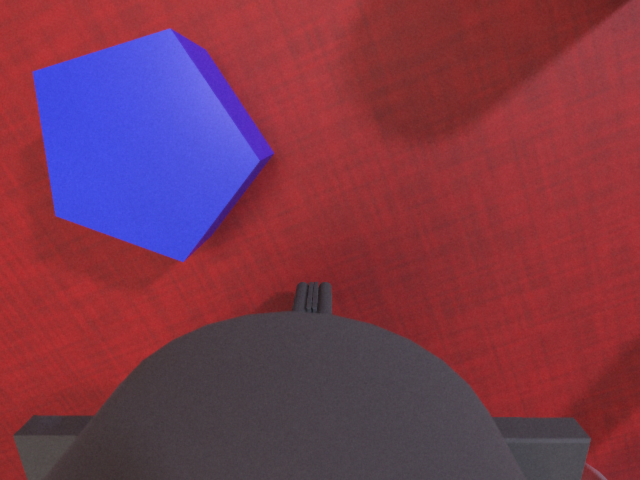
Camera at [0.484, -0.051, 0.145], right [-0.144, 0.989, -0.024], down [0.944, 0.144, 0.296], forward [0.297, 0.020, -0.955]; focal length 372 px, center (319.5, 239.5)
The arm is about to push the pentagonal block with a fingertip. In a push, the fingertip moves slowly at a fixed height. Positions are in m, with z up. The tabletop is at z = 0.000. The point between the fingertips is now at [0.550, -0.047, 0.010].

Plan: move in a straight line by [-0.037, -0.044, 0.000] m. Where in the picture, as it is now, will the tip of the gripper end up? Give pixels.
[209, 189]

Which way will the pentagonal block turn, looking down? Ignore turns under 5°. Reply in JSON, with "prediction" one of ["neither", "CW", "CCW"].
{"prediction": "neither"}
